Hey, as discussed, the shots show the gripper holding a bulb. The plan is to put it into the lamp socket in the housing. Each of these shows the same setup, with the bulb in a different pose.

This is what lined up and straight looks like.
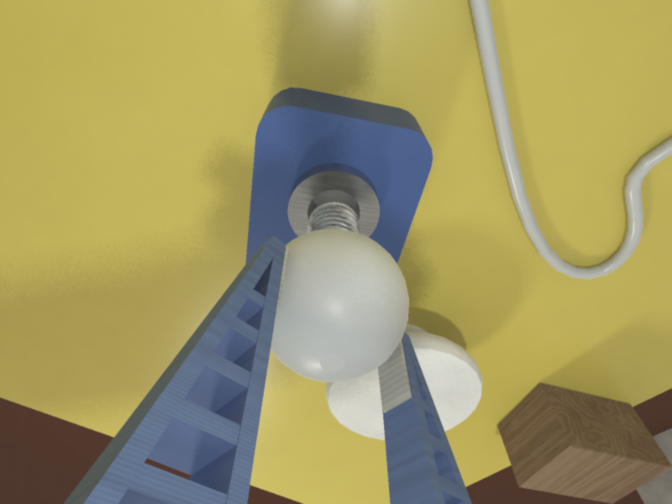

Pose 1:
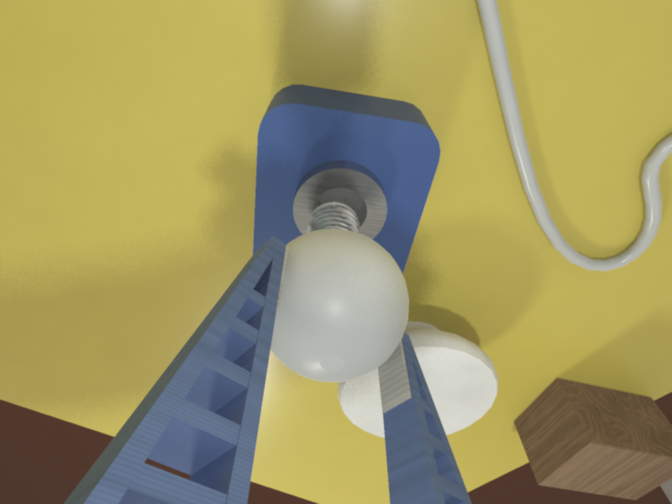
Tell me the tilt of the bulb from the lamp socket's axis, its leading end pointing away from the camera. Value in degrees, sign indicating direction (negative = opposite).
0

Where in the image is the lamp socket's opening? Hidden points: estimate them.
(340, 212)

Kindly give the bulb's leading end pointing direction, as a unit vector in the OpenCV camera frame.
[0.00, -0.58, 0.81]

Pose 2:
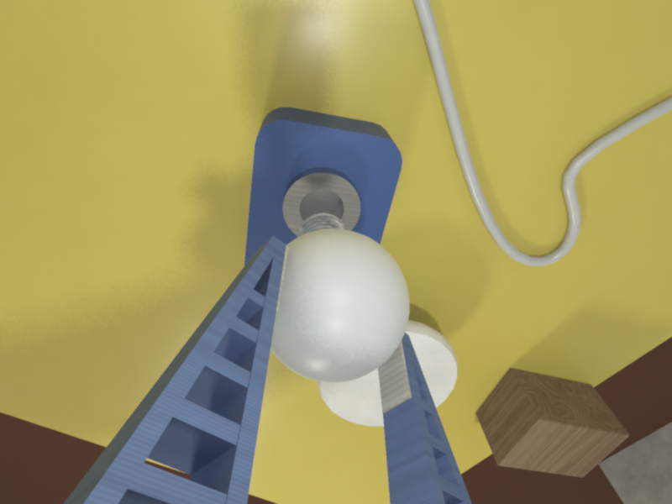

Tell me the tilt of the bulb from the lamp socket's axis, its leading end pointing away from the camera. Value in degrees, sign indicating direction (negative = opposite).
2

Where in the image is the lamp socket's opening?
(321, 209)

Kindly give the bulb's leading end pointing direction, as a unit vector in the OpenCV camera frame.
[-0.10, -0.49, 0.87]
